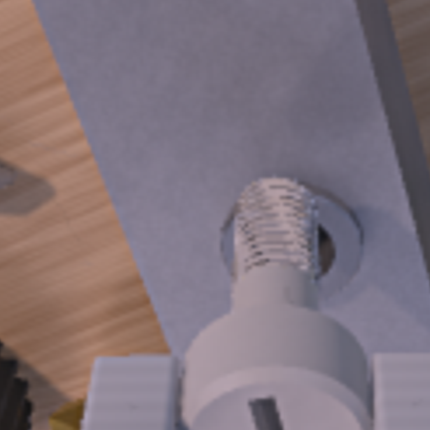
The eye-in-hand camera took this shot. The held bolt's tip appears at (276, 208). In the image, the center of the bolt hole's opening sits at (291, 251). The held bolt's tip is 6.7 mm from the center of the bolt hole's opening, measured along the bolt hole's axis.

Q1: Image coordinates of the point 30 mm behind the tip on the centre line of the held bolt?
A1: (275, 395)
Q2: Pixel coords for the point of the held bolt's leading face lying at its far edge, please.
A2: (274, 238)
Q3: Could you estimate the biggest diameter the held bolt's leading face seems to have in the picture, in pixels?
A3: 78 px
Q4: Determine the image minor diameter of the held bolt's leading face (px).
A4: 62 px
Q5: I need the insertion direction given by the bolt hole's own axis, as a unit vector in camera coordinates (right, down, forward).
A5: [0.05, -0.45, 0.89]
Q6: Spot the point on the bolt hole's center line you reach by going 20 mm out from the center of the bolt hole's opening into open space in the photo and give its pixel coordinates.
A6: (283, 360)
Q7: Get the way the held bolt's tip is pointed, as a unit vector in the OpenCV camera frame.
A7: [0.00, -0.47, 0.88]
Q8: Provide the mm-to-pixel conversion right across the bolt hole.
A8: 7.6
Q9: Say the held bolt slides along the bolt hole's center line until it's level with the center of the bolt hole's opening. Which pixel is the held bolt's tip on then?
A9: (279, 176)
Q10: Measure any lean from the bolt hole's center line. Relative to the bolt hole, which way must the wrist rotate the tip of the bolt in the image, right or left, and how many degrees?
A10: Right, 3 degrees
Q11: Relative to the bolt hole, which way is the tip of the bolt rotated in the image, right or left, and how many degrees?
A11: Left, 3 degrees
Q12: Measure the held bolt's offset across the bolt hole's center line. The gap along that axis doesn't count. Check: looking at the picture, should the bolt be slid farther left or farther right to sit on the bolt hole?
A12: Farther right
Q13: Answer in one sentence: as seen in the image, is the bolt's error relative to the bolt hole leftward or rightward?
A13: Its error is leftward.
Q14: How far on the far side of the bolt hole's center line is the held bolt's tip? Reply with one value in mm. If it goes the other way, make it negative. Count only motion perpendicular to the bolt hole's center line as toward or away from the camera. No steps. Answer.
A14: -11.7
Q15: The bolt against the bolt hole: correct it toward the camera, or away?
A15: away
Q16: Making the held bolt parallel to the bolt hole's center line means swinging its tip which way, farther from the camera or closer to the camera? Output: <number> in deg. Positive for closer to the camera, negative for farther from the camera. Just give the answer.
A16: -1
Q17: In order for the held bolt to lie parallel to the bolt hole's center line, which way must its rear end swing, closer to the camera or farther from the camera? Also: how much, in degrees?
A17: Closer, 1°
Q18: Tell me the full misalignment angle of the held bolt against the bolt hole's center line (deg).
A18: 3°
